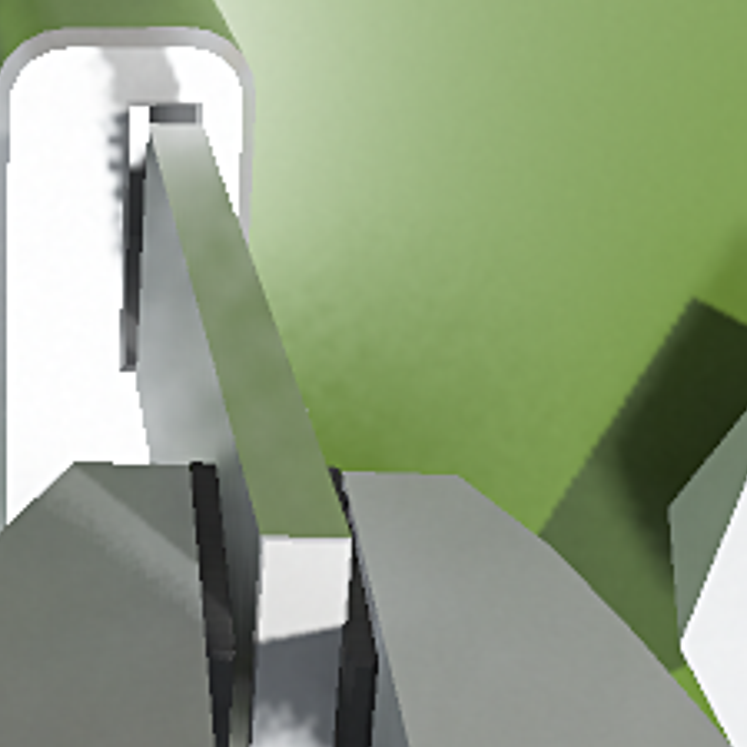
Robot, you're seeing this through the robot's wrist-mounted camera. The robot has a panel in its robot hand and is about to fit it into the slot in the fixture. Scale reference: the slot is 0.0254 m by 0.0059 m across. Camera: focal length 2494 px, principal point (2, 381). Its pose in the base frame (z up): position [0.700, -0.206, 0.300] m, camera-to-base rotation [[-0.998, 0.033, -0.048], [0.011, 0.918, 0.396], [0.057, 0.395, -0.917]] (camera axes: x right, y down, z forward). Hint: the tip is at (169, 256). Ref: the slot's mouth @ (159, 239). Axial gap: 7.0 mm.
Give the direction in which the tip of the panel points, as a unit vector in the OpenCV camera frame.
[-0.01, -0.34, 0.94]

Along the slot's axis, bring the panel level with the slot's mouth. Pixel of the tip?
(160, 229)

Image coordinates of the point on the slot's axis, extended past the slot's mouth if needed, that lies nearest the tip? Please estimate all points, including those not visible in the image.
(169, 266)

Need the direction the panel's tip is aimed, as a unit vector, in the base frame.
[-0.04, 0.06, -1.00]

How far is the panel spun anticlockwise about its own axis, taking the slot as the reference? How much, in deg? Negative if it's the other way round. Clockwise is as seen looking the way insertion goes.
-1

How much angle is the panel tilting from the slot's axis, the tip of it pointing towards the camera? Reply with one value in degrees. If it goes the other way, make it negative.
-4

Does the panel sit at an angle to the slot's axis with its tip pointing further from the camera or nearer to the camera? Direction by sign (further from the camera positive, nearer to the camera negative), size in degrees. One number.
4

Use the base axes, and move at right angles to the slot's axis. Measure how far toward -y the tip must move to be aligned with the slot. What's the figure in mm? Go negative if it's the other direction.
-1.0

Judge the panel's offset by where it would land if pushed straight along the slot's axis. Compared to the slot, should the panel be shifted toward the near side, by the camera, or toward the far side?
Toward the far side, 0.9 mm.

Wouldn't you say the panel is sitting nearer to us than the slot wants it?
Yes

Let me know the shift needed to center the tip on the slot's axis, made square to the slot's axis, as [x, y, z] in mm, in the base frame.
[0.0, 1.0, 0.0]
